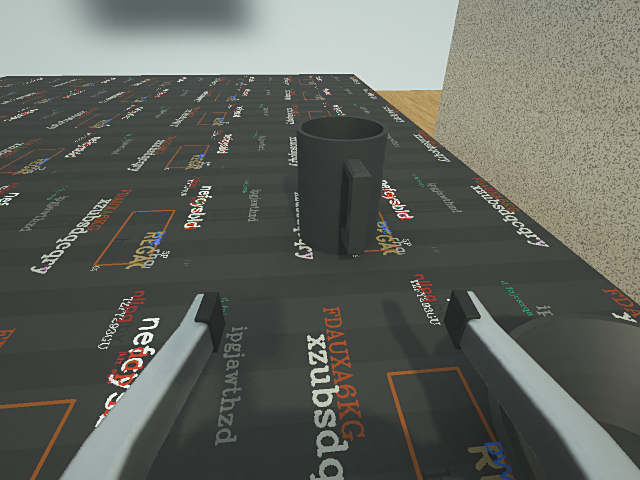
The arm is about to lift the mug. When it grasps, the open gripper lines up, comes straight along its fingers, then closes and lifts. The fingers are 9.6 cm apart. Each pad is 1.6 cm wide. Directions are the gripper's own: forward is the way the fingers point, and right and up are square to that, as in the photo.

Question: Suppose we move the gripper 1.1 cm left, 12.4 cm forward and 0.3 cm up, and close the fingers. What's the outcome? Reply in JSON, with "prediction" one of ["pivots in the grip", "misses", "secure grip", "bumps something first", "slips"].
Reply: {"prediction": "secure grip"}

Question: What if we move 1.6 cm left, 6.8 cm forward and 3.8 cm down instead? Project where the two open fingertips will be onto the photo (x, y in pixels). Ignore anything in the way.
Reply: (228, 275) and (376, 274)

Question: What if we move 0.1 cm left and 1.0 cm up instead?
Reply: (216, 290) and (450, 287)
